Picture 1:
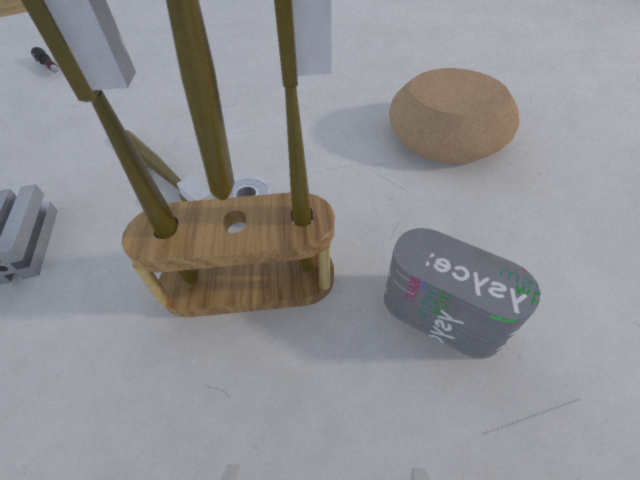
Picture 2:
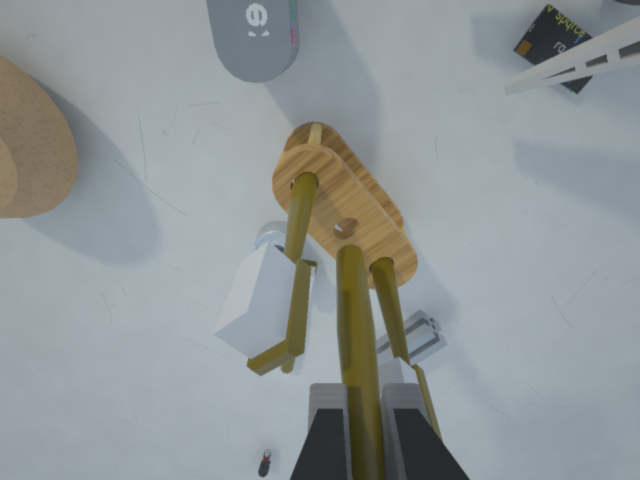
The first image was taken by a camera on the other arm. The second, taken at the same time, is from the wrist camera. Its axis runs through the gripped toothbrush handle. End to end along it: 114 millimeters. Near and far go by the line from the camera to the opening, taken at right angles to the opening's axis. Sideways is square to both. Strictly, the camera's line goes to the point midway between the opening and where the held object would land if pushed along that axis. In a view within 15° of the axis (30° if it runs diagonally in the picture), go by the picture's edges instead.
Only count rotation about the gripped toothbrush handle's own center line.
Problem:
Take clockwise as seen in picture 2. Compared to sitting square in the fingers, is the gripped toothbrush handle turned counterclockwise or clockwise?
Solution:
counterclockwise
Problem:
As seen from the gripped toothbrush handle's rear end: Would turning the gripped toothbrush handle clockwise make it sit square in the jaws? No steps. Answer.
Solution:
yes
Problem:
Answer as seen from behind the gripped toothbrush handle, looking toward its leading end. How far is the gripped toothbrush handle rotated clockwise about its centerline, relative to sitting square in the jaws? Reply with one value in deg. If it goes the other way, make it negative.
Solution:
-19
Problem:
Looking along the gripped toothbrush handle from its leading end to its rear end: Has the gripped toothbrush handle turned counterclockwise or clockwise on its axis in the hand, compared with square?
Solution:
clockwise
